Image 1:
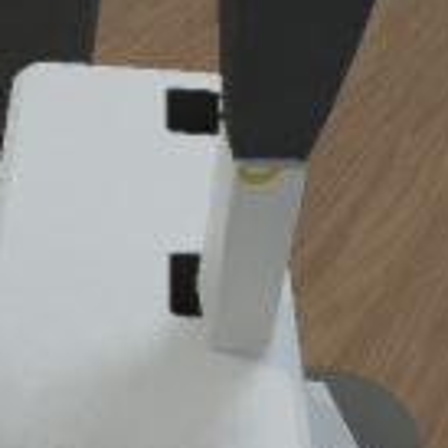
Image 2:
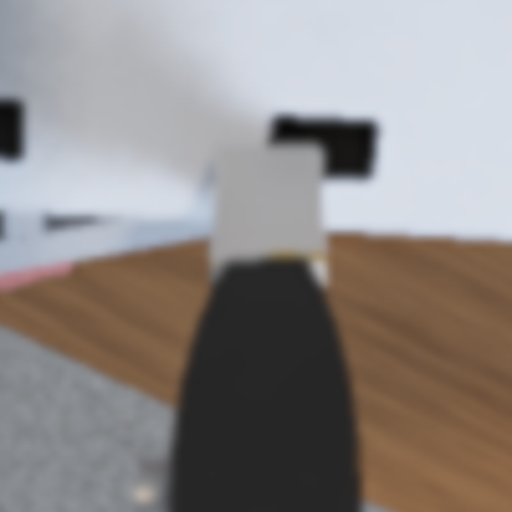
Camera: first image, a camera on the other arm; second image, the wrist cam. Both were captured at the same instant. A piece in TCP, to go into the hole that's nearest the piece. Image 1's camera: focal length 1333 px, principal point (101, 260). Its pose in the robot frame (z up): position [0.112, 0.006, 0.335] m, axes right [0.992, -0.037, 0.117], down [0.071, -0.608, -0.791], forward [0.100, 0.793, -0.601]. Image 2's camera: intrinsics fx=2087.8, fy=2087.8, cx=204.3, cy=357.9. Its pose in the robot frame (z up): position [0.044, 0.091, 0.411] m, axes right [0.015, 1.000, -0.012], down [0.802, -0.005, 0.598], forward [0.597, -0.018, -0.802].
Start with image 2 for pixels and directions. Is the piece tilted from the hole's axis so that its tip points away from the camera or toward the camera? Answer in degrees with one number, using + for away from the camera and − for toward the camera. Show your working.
Tip at (269, 174)
30 mm back along its center line: (267, 382)
If it were straight, that would be at (268, 378)
The difference has a component of 3.9 px away from the camera
At about 11.82 px/mm, that's 3.9 / 11.82 = 0.3 mm
Its tail end leans asin(0.3 / 30) = 1° that way, so its tip points toward the camera
Answer: -1

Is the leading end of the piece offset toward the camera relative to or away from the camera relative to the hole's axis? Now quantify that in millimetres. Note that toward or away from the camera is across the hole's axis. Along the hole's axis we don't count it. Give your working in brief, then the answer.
Image 2: tip at (269, 174), hole at (322, 148)
Image 1: tip at (233, 315), hole at (201, 284)
Let g be the gap along the axis, d the offset away from image 2's camera, and s the offset to the right in image 2
s ≈ -4.4 mm
In image 2 it looks 1.9 mm out along the axis: 0.46 g + 0.89 d + 0.02 s = 1.9
In image 1 it looks -2.3 mm out along the axis: 0.78 g + 0.13 d + 0.61 s = -2.3
Solving: g = 0.1 mm, d = 2.2 mm
Answer: 2.2 mm away

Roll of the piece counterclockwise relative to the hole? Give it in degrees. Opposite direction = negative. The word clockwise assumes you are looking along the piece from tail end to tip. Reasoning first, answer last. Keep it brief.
Across its tip, its midline runs from (218, 175) to (319, 173)
Matched to the hole, that would run from (218, 171) to (319, 177)
So it's rolled about 5° counterclockwise
Answer: +5
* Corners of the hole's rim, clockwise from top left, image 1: (167, 250), (232, 254), (238, 320), (168, 316)
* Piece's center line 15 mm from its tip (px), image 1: (258, 171)
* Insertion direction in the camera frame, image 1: [-0.06, 0.78, 0.62]
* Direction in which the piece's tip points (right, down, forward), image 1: [-0.07, 0.78, 0.62]
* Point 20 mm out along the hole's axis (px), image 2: (328, 275)
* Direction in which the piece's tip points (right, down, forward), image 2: [0.03, -0.56, 0.83]
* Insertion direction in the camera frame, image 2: [0.03, -0.55, 0.83]
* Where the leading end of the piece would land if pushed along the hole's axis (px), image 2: (269, 173)
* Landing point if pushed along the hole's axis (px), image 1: (232, 317)
